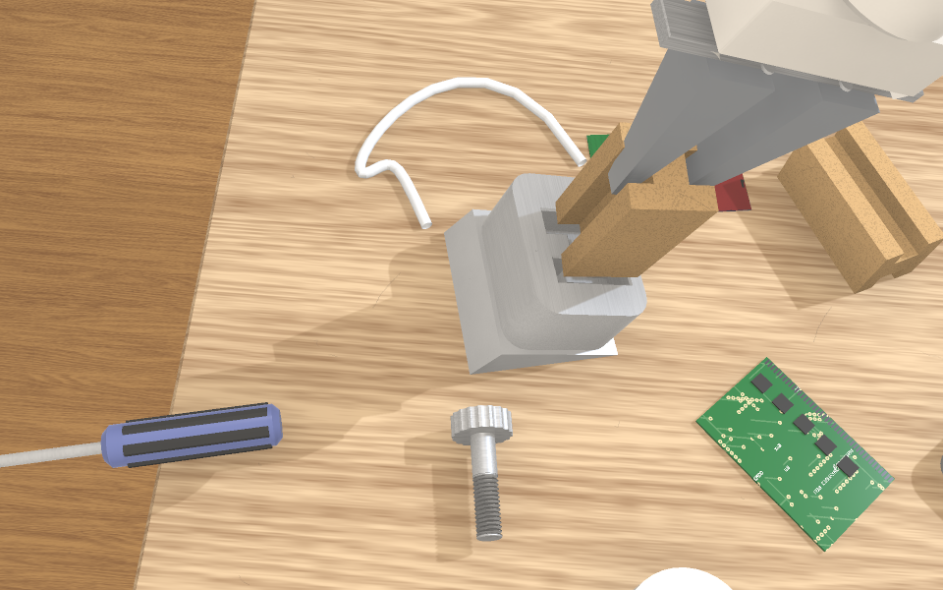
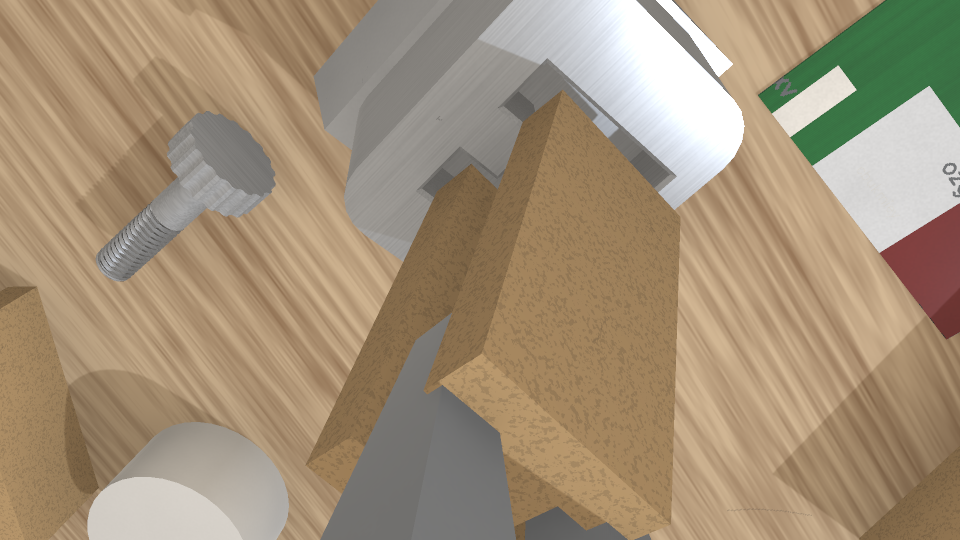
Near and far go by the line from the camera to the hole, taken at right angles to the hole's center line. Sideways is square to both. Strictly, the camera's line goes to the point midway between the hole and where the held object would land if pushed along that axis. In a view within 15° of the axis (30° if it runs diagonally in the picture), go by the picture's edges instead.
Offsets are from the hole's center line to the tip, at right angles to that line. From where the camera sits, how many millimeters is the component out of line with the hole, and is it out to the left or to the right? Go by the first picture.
1 mm, to the right
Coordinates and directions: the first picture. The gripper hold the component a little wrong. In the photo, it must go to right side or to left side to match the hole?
Left side
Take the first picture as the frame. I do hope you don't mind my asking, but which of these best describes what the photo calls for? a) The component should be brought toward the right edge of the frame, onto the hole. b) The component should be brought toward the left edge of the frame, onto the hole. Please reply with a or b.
b
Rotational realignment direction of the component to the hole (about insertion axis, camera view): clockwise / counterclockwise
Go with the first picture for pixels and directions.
counterclockwise
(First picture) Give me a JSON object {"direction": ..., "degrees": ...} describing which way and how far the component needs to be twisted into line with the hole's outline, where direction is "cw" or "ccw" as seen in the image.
{"direction": "ccw", "degrees": 2}
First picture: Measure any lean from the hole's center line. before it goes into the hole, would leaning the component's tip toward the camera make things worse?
no
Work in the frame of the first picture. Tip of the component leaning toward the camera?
No
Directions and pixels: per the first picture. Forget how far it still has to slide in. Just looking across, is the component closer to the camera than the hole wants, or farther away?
farther away
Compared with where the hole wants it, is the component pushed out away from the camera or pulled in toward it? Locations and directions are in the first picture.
Pushed out
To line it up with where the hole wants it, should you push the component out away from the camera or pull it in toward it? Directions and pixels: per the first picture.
Pull in
